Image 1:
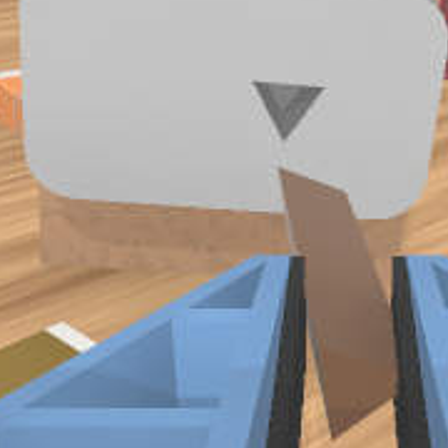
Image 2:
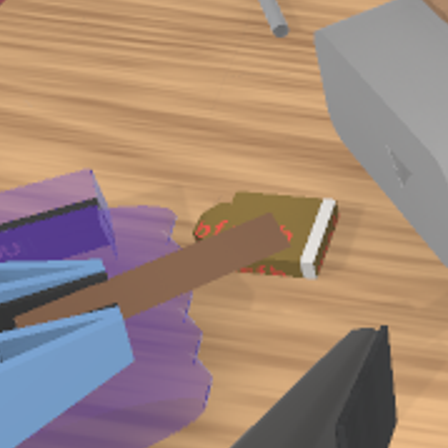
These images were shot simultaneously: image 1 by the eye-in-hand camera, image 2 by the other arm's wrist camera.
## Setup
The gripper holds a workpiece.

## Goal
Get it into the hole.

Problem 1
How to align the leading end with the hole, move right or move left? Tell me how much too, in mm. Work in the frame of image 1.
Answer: Left, 1.0 mm
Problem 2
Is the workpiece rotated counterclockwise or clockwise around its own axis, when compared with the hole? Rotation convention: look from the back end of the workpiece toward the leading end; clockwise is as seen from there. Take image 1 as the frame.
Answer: Clockwise
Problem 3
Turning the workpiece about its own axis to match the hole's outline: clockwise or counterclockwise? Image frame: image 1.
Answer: Counterclockwise
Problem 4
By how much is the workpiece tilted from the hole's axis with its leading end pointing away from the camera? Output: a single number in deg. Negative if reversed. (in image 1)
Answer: 6
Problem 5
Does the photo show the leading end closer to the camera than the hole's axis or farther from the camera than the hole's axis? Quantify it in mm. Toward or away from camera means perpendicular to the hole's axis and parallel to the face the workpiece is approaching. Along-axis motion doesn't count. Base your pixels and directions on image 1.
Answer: Farther, 1.1 mm
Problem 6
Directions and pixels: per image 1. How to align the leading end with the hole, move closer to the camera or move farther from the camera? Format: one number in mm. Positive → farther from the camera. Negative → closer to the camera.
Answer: -1.1
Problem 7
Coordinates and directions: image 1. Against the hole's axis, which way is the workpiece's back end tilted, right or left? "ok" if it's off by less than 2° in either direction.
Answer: Right
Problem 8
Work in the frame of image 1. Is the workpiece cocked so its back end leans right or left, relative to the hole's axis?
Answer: Right
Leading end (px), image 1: [303, 198]
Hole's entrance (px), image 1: [287, 104]
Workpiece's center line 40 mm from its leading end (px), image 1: [345, 351]
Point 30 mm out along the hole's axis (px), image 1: [295, 198]
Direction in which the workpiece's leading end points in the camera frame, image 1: [-0.13, -0.41, 0.90]
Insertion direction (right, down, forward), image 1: [-0.08, -0.51, 0.85]
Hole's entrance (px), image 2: [399, 168]
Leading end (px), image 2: [279, 235]
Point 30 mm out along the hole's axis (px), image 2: [267, 233]
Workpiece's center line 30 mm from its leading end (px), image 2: [125, 301]
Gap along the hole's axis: 28.0 mm
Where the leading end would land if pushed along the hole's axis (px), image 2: [403, 174]
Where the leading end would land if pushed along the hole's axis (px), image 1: [295, 111]
